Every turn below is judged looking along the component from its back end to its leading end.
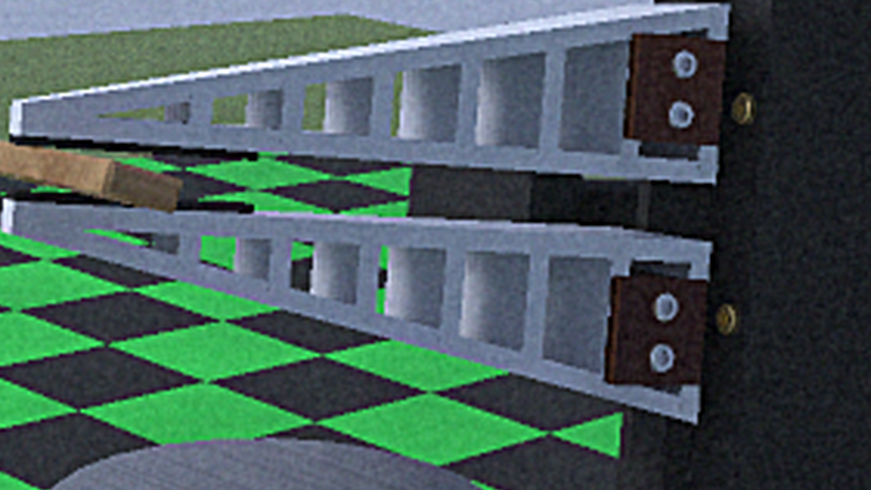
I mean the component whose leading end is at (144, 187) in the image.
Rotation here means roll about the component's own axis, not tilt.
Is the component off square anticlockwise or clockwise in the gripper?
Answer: Anticlockwise

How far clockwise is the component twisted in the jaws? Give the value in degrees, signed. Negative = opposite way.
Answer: -12
